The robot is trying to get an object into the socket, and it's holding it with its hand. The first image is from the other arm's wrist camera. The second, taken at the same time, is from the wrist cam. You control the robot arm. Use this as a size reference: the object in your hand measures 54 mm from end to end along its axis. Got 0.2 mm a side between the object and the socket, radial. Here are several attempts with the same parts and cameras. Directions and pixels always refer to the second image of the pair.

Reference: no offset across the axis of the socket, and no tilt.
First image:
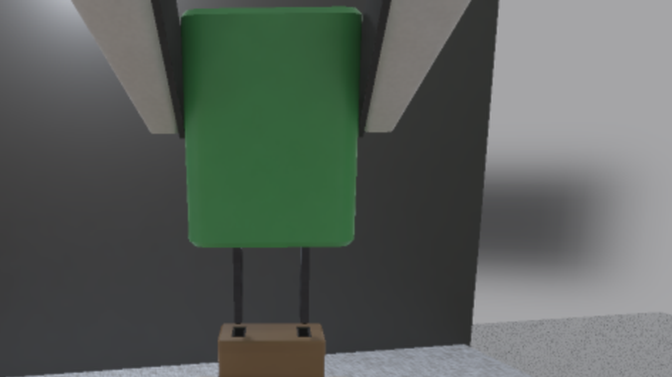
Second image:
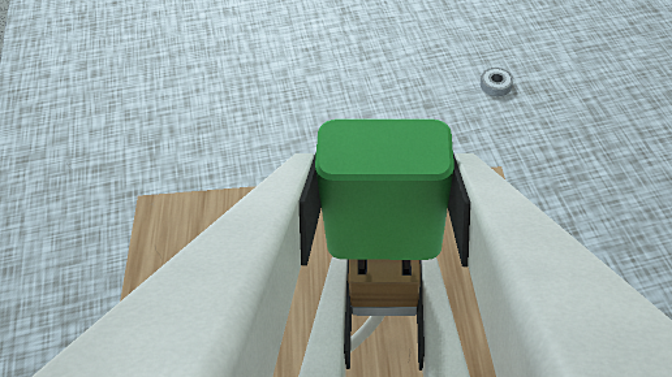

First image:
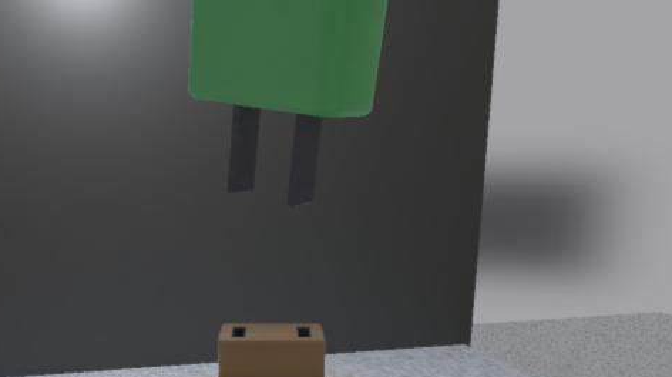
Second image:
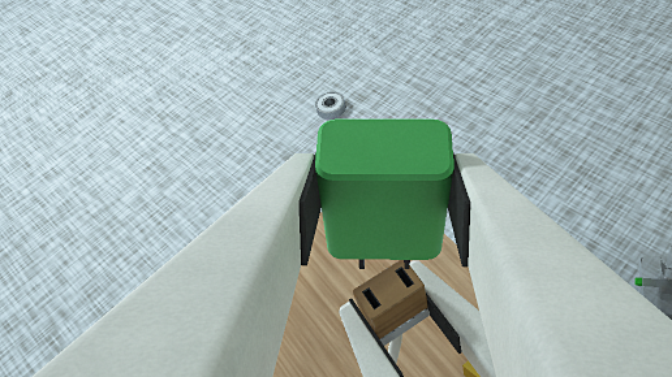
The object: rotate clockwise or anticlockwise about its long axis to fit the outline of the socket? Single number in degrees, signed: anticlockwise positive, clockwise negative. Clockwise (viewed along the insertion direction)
33
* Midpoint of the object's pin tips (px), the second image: (384, 259)
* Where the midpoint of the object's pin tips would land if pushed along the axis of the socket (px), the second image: (394, 298)
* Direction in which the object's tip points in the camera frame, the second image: [0.02, 0.60, 0.80]

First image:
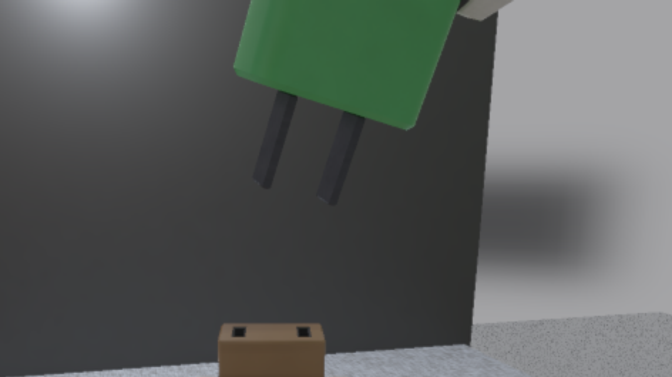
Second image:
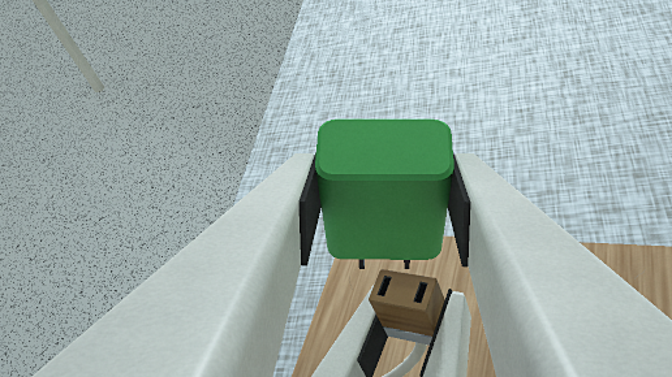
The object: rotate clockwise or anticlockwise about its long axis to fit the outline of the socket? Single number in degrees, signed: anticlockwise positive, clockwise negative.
-19
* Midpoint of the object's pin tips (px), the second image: (384, 259)
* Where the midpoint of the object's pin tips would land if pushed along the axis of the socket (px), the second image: (407, 308)
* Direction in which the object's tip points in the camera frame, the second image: [0.02, 0.60, 0.80]

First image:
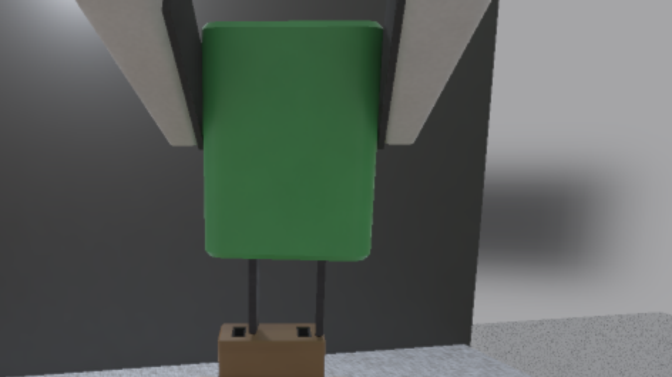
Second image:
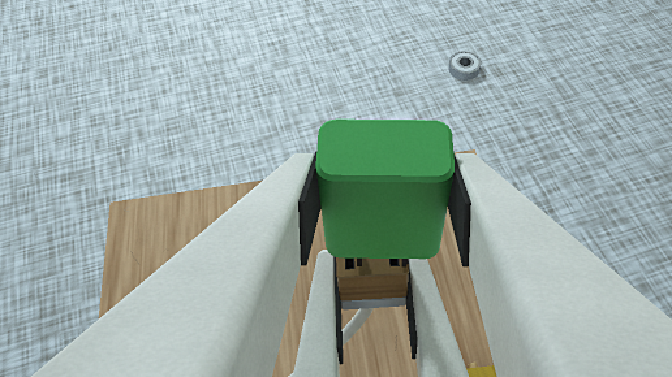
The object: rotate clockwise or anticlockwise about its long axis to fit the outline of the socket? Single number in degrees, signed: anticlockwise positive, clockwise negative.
4
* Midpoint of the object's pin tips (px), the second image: (381, 257)
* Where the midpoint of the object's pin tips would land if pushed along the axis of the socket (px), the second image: (381, 257)
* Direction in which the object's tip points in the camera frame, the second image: [0.01, 0.59, 0.81]
